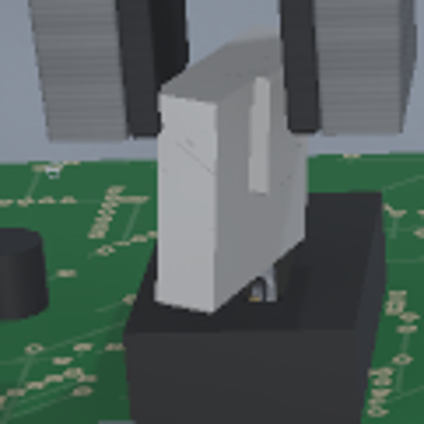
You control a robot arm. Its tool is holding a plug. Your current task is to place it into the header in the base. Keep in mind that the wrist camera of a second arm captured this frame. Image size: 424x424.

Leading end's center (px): (232, 272)
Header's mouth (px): (258, 259)
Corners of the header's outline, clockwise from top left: (236, 219), (303, 217), (282, 301), (210, 302)
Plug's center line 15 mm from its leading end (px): (236, 77)
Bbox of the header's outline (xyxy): [210, 217, 303, 302]
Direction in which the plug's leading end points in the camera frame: [-0.06, 0.87, 0.48]
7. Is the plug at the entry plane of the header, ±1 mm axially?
Yes
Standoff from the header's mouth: 0.6 mm
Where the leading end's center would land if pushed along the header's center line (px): (233, 279)
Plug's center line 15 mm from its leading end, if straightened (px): (216, 76)
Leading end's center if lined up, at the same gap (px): (258, 252)
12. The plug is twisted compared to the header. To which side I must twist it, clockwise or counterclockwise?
Counterclockwise
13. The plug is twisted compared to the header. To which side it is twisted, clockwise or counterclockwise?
Clockwise
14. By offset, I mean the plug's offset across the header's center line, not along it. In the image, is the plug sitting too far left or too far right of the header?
Left
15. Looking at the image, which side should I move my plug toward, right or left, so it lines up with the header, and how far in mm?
Right, 2.0 mm
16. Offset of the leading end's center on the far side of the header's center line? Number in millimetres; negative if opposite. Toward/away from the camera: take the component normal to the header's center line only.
-3.9
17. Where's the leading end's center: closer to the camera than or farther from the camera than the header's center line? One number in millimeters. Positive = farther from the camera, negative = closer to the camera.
-3.9
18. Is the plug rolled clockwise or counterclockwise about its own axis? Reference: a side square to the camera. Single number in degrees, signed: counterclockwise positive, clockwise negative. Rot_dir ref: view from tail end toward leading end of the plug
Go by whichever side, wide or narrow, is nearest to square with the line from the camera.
-23.4
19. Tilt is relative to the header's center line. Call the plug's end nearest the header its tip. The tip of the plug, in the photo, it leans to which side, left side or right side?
left
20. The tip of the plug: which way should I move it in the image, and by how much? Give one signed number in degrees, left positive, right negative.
-5.5°
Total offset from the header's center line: 4.4 mm
